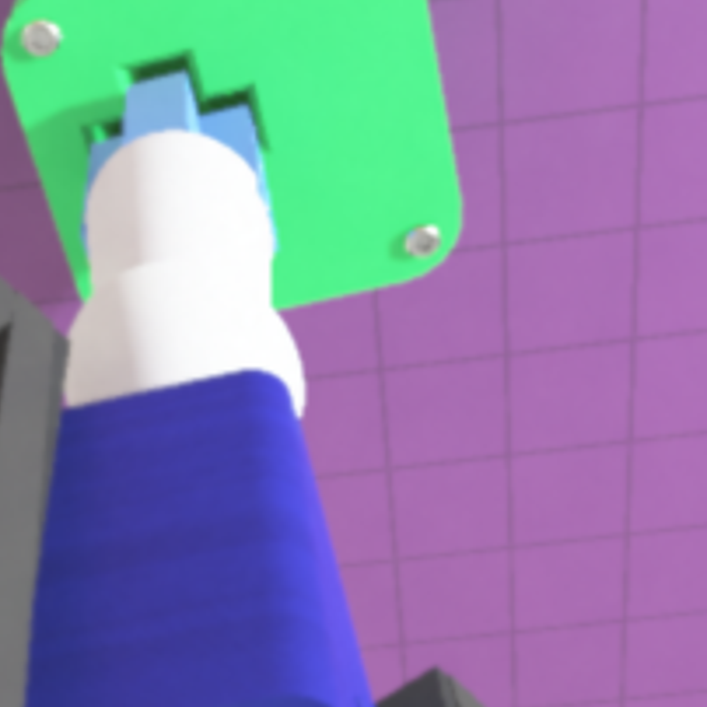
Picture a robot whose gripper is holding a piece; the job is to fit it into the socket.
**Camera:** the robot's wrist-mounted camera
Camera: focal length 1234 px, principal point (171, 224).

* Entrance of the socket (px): (176, 139)
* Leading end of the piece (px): (176, 149)
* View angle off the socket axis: 23°
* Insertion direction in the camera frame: [0.00, -0.45, 0.89]
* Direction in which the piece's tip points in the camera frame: [-0.01, -0.45, 0.89]
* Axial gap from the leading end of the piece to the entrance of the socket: 2.9 mm
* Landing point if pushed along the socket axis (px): (176, 139)
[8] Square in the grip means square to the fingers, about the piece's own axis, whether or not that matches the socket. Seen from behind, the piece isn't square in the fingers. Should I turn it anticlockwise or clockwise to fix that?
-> anticlockwise
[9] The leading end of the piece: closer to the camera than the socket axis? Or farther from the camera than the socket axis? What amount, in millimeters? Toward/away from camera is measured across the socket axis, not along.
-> 0.0 mm
